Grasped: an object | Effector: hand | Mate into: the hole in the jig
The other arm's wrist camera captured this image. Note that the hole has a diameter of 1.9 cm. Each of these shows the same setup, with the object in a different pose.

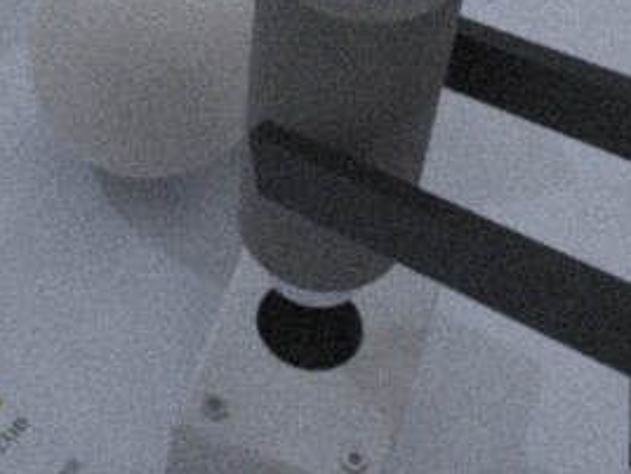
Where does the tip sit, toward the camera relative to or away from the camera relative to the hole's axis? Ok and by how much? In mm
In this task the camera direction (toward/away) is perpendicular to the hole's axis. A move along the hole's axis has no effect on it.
1.2 mm away
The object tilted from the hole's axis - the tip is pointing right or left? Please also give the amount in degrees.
2 deg right
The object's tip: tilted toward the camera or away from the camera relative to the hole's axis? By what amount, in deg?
4 deg away
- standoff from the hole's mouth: 17.3 mm

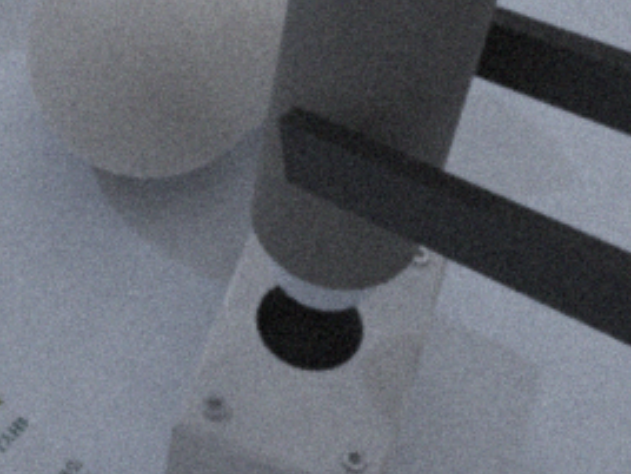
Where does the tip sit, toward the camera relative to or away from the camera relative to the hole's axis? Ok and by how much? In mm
0.0 mm
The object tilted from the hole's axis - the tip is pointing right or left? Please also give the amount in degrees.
0 deg
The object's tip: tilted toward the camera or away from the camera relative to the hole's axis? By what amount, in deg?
0 deg
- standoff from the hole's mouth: 18.3 mm

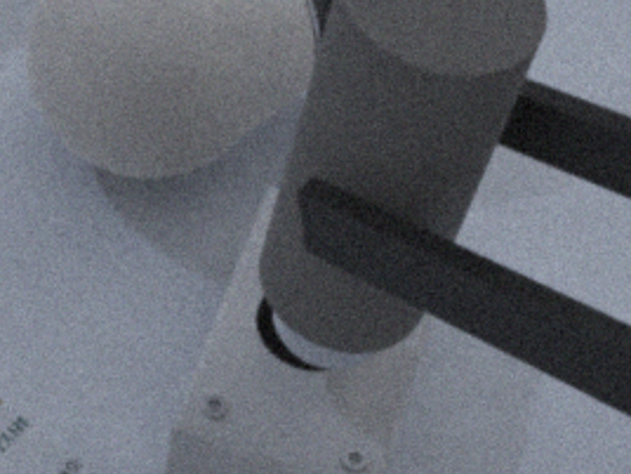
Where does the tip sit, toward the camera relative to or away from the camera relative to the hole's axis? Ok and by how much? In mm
5.3 mm toward
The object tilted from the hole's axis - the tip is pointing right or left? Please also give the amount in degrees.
3 deg left
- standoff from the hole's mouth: 9.9 mm
